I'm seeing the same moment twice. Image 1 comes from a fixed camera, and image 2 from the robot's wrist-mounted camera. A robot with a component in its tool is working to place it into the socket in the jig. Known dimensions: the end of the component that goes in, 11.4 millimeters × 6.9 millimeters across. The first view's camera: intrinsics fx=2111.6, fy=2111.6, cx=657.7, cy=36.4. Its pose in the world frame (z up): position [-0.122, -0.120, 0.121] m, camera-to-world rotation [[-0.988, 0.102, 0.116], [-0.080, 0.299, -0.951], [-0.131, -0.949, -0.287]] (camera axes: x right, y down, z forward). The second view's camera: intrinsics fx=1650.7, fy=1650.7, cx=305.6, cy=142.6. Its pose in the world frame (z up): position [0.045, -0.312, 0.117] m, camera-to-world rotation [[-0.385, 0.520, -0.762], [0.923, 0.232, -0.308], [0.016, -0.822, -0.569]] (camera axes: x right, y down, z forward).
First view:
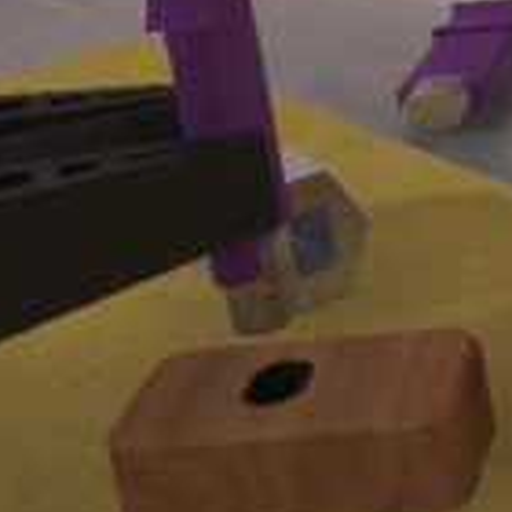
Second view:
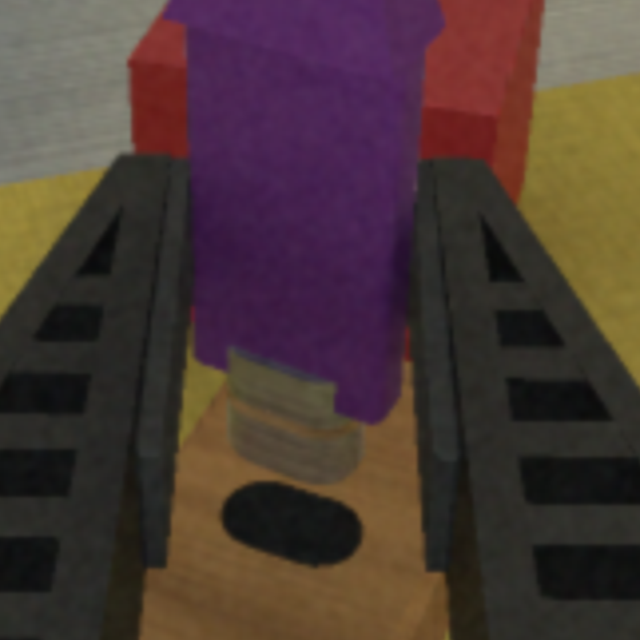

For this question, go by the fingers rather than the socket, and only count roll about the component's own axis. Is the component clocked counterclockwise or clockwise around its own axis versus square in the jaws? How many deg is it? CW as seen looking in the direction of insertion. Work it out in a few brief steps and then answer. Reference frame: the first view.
Across its leading end, its midline runs from (241, 318) to (293, 316)
Square in the fingers, that would run from (240, 323) to (294, 311)
So it's rolled about 27° clockwise
=> Clockwise, 27°

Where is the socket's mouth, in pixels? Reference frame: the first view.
(278, 382)

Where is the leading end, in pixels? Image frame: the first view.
(267, 317)

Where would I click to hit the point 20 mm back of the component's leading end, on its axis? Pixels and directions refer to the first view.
(237, 162)

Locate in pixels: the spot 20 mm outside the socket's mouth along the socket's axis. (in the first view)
(247, 230)

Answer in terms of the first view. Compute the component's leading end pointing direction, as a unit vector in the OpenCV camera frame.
[0.12, 0.95, 0.29]

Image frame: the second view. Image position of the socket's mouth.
(291, 522)

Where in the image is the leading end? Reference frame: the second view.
(294, 446)

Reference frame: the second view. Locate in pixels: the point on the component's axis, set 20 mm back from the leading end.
(298, 248)

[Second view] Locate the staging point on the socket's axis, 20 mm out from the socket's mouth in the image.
(294, 341)

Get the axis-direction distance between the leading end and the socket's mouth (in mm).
8.6 mm

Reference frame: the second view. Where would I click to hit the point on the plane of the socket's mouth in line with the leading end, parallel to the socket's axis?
(293, 520)

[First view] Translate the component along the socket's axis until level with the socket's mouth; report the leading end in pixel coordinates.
(280, 382)
